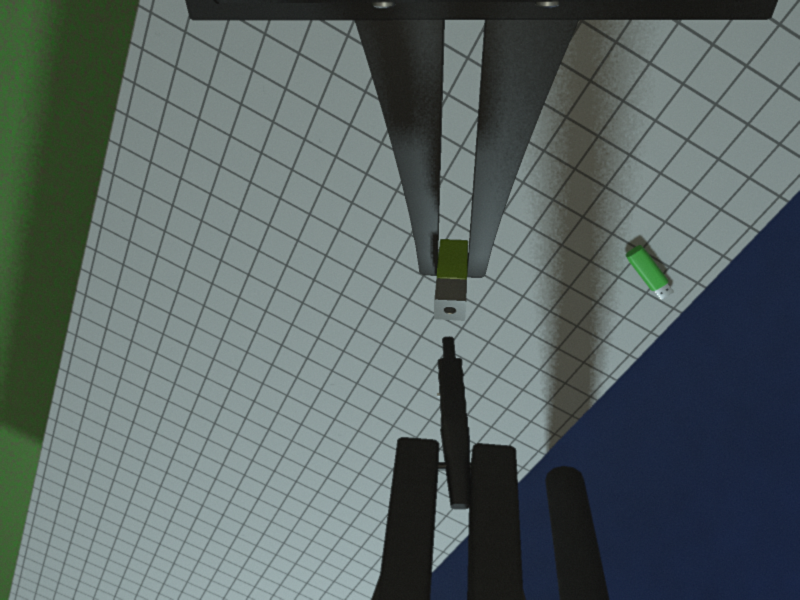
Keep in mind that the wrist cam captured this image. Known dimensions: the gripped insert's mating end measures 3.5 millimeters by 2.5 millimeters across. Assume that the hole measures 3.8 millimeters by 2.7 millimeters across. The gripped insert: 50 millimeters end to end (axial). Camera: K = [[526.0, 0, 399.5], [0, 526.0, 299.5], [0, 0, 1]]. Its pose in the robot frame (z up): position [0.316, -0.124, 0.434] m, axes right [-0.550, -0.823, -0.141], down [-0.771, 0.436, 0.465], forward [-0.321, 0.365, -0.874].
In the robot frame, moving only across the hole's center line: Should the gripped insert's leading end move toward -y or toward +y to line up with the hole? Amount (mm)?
+y, 1.2 mm

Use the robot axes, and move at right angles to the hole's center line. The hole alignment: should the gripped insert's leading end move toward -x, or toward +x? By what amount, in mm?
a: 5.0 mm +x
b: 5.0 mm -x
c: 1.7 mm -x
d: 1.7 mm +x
c

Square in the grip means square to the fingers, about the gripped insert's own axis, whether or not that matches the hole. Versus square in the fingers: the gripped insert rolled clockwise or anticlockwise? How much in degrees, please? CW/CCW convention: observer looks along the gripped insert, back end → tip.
Hard to tell from this view: probably between 4° clockwise and 26° anticlockwise. A closer look or another angle would help.

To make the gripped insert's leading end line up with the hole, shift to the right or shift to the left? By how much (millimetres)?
0.0 mm

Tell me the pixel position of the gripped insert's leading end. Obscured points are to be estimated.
(448, 338)

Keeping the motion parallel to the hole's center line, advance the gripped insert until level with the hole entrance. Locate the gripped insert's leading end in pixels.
(450, 305)

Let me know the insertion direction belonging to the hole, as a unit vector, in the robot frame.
[0.25, -0.14, -0.96]

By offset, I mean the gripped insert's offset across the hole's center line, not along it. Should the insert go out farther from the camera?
Yes

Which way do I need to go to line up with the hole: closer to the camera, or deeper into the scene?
Deeper into the scene.

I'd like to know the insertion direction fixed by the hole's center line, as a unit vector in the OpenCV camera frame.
[0.11, -0.70, 0.71]

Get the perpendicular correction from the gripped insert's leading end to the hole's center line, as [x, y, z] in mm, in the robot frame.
[-1.7, 1.2, -0.6]

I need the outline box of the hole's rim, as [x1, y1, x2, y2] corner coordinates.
[443, 307, 455, 313]

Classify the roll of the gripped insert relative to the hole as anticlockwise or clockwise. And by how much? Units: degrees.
Hard to tell from this view: somewhere between 21° clockwise and 9° anticlockwise. I'd look again from closer, or from another side.

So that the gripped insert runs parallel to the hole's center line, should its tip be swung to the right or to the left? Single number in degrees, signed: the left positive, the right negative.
-6

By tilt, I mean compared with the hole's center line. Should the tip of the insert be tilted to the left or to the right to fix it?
The tip should be tilted to the right.

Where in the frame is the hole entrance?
(449, 310)

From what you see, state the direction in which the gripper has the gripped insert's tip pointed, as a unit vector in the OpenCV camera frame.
[0.01, -0.70, 0.71]

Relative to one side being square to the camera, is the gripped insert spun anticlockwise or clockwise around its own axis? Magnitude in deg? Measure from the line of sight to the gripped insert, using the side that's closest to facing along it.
Can't tell exactly from this view: somewhere between 19° clockwise and 11° anticlockwise. A closer look or another angle would help.

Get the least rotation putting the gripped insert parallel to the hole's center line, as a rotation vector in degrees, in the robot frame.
[-5, 3, -2]

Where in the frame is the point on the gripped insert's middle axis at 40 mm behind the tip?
(457, 466)

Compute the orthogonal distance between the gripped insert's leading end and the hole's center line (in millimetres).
2.2 mm
